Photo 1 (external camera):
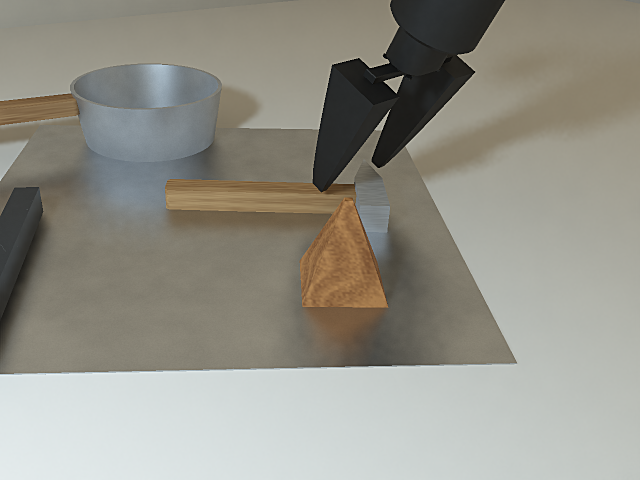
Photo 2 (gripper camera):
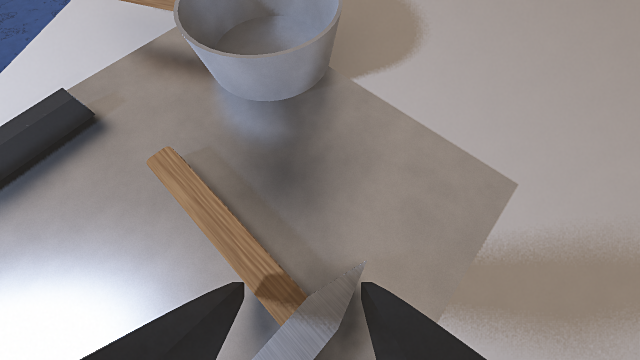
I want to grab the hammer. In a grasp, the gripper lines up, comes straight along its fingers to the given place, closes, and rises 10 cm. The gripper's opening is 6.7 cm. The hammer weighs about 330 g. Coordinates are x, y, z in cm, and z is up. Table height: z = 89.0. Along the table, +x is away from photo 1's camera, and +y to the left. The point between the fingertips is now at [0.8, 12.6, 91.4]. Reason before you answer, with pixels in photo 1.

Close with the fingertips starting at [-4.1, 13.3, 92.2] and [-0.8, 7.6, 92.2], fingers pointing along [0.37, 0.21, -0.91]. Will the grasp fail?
Open fingertips: [342, 193] and [412, 178]
Their height above the table: 3.2 cm
Way in: clear.
Between the pads: nothing. They close 0.7 cm short of it.
Answer: Yes
